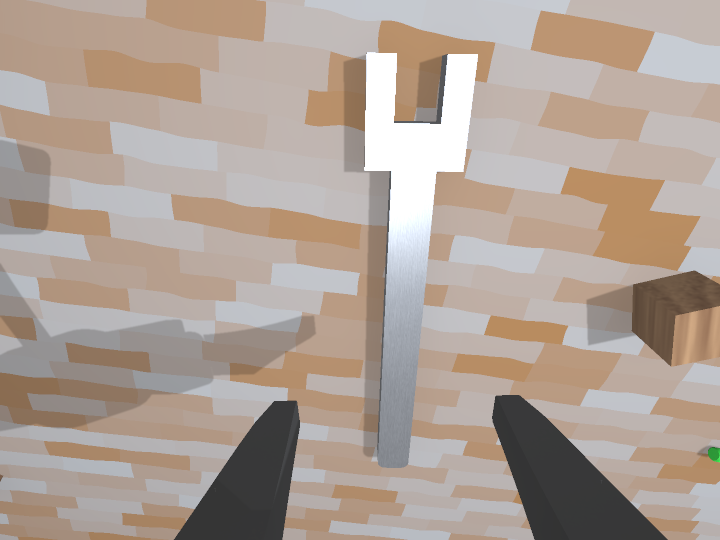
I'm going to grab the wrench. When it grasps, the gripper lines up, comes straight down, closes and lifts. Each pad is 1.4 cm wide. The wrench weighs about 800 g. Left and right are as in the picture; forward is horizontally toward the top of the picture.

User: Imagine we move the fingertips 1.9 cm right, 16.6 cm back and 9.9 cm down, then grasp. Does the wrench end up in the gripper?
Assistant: No.

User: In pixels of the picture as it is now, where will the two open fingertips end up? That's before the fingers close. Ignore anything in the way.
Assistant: [354, 471] and [448, 469]

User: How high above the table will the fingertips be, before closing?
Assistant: 0.8 cm

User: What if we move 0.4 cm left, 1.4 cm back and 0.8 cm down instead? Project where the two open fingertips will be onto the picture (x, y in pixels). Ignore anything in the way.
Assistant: [294, 423] and [473, 419]

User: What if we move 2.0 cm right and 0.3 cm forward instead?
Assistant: [351, 405] and [548, 400]
